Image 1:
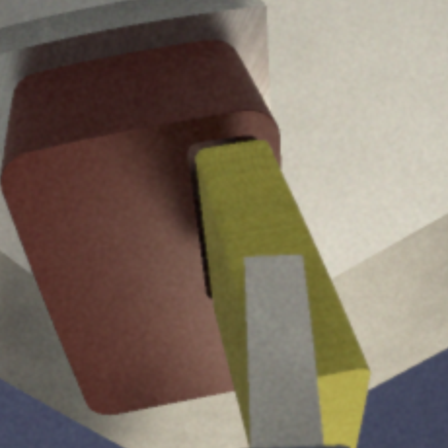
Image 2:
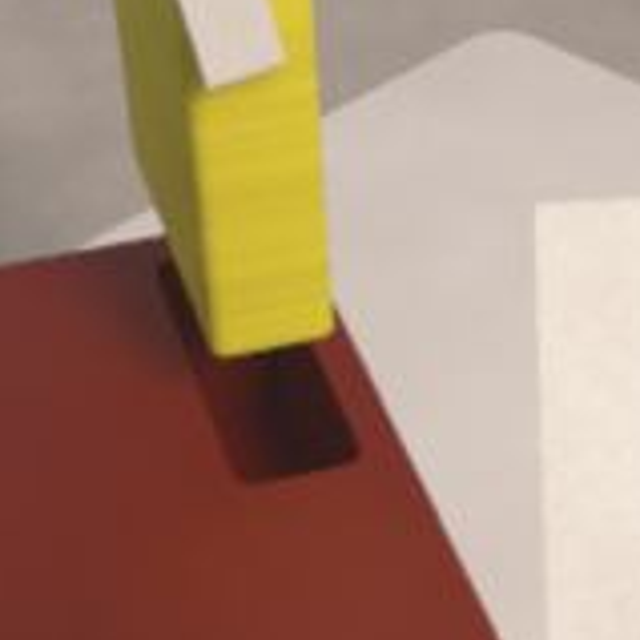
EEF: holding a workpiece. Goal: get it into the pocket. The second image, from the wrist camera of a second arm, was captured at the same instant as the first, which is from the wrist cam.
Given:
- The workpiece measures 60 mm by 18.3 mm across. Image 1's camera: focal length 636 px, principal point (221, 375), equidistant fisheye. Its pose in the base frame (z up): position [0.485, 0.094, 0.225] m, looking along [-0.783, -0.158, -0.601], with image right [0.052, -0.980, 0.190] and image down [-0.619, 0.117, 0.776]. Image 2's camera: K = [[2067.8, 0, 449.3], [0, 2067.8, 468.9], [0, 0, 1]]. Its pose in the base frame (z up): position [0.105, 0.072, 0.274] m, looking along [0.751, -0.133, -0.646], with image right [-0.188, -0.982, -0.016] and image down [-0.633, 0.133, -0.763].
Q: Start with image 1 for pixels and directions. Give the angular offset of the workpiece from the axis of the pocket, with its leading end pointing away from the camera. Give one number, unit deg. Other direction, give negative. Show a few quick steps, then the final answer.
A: Leading end at (238, 236)
10 mm back along its center line: (246, 260)
If it were straight, that would be at (246, 260)
The difference has a component of 0.1 px away from the camera
At about 2.76 px/mm, that's 0.1 / 2.76 = 0.0 mm
Its tail end leans asin(0.0 / 10) = 0° that way
So: 0
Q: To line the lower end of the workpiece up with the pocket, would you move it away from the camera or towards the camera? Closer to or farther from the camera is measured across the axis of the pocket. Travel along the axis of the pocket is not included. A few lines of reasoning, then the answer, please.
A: Image 1: leading end at (238, 236), pocket at (229, 224)
Image 2: leading end at (228, 236), pocket at (251, 355)
Let g be the gap along the axis, d the offset away from image 1's camera, and s the offset to the right in image 1
s ≈ 1.5 mm
In image 1 it looks 3.8 mm out along the axis: 0.65 g + 0.76 d = 3.8
In image 2 it looks 18.7 mm out along the axis: 0.8 g - 0.56 d + 0.22 s = 18.7
Solving: g = 16.6 mm, d = -9.2 mm
So: away
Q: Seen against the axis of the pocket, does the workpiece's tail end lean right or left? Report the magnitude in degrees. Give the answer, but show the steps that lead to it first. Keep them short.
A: Leading end at (238, 236)
10 mm back along its center line: (246, 260)
If it were straight, that would be at (246, 260)
The difference has a component of 0.0 px left
At about 3.83 px/mm, that's 0.0 / 3.83 = 0.0 mm
Its tail end leans asin(0.0 / 10) = 0° that way
So: 0°
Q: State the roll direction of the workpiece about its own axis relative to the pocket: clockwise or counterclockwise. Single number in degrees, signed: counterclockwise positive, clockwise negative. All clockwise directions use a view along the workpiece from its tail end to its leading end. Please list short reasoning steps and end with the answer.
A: Across its leading end, its midline runs from (205, 242) to (271, 230)
Matched to the pocket, that would run from (205, 242) to (271, 230)
So it's rolled about 0°
So: 0
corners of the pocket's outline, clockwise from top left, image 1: (186, 144), (257, 133), (263, 289), (206, 300)
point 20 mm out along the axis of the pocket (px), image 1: (243, 268)
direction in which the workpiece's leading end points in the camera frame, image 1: [-0.19, -0.78, 0.60]
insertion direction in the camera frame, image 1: [-0.19, -0.78, 0.60]
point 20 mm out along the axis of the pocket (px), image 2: (241, 249)
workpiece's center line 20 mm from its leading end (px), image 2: (216, 124)
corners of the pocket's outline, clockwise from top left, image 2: (150, 262), (264, 240), (366, 460), (237, 489)
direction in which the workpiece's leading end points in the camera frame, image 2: [0.01, 0.76, 0.65]
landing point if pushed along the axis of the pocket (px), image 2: (236, 323)
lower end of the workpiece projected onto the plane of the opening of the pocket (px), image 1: (226, 200)
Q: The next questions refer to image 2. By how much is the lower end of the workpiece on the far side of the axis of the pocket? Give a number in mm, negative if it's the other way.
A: 9.0
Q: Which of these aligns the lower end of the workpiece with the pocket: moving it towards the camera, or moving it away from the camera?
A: towards
